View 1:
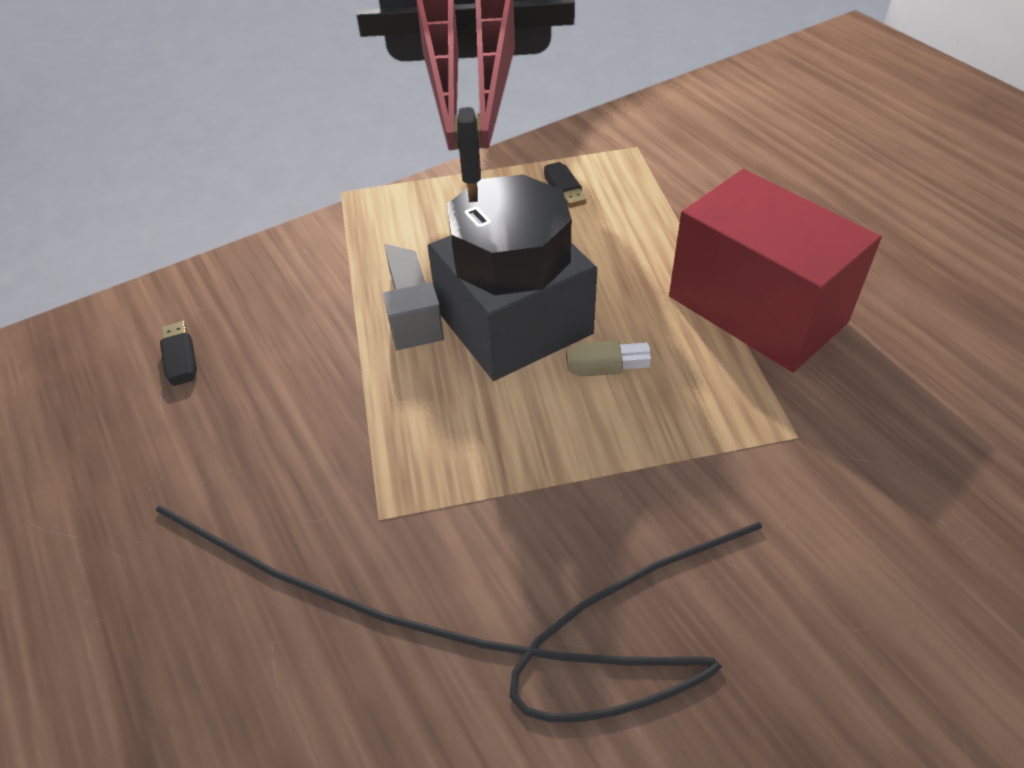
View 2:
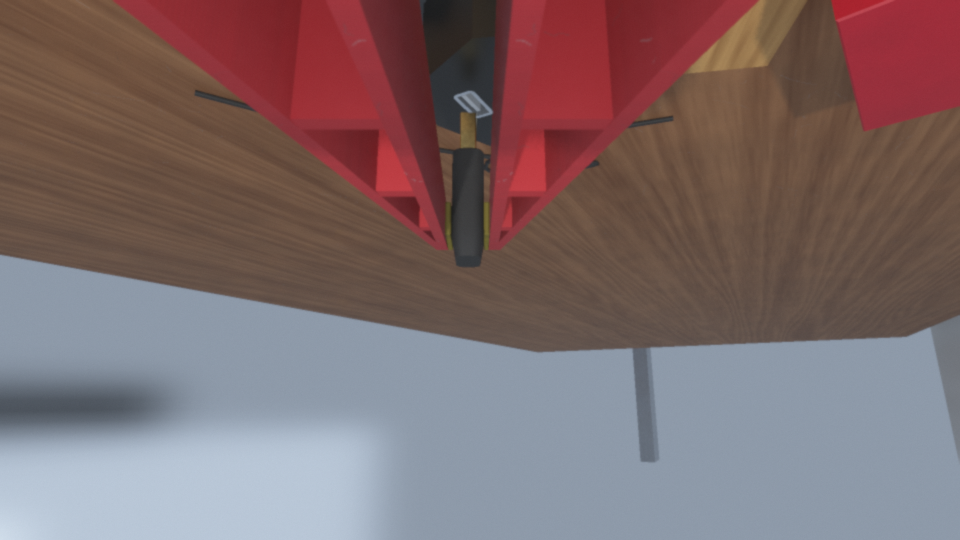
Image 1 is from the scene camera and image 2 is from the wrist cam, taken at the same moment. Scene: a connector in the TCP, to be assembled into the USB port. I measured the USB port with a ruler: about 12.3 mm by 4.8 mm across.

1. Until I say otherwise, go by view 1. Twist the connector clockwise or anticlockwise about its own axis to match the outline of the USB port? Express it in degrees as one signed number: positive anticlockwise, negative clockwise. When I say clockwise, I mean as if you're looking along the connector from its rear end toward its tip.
29

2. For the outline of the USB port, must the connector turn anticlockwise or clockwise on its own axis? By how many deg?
29° anticlockwise

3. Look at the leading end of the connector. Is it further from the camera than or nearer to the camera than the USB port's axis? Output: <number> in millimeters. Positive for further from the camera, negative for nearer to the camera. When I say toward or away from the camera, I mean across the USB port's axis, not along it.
5.1

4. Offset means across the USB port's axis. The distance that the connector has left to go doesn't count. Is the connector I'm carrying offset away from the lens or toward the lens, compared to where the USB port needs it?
It's offset away from the lens.

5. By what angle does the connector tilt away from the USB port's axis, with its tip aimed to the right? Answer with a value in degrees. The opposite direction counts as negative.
0

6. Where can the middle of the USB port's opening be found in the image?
(477, 216)

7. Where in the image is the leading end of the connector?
(473, 195)

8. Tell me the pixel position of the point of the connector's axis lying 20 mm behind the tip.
(470, 159)

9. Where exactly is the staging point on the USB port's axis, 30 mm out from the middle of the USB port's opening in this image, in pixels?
(473, 163)

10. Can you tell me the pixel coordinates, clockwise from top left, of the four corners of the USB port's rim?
(467, 211), (475, 208), (488, 221), (479, 225)

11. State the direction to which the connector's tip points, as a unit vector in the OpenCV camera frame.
[0.04, 0.65, 0.76]

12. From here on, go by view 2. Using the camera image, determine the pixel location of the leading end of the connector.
(468, 122)

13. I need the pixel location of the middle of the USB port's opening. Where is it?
(473, 104)

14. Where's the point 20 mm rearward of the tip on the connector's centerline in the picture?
(468, 185)

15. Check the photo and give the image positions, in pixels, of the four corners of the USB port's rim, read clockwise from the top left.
(456, 97), (470, 92), (489, 112), (476, 116)

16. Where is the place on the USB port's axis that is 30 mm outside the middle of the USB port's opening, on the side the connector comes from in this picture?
(473, 195)

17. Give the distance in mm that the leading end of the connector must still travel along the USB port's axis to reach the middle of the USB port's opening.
9.0 mm

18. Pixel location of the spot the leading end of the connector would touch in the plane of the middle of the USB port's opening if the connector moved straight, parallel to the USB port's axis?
(468, 95)

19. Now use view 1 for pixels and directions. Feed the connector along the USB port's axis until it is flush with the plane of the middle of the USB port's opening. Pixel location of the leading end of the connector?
(474, 210)
